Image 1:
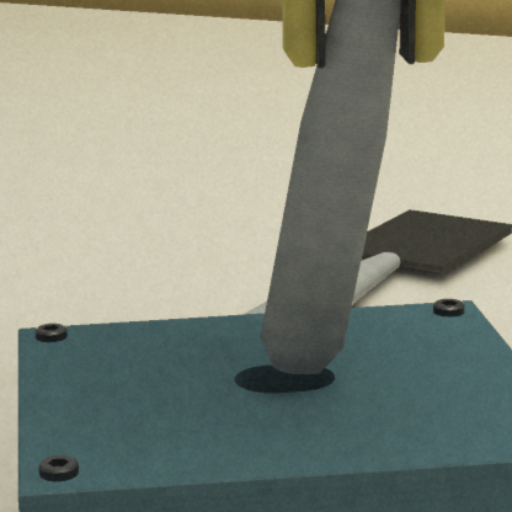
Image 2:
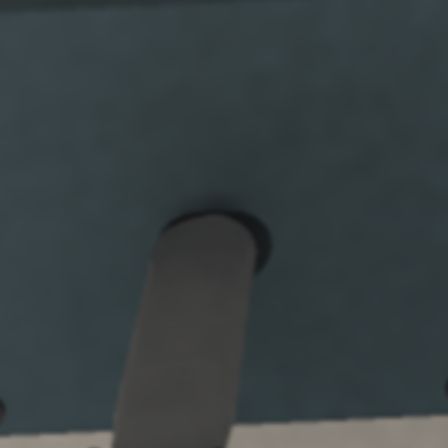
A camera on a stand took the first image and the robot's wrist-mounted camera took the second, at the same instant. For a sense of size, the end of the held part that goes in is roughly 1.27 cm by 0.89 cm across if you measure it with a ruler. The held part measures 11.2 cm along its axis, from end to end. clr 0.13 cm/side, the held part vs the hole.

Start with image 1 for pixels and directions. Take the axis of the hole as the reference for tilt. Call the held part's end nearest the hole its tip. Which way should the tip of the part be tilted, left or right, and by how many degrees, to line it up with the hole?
Right, 11 degrees
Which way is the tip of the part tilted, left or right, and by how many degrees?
Left, 11 degrees
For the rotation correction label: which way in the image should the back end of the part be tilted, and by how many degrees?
Left, 11°
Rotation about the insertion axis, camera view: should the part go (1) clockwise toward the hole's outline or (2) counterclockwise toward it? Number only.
1
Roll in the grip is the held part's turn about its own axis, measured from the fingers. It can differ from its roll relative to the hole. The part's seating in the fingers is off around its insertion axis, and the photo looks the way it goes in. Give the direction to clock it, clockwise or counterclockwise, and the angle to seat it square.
clockwise, 21°
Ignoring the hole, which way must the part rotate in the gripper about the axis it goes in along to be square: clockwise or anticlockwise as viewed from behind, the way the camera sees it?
clockwise
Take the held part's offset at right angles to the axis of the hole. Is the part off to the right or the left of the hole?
It's off to the right.
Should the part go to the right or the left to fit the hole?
It should go to the left.
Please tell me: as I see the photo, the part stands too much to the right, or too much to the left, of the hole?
Too much to the right
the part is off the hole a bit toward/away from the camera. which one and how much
toward, 4 mm
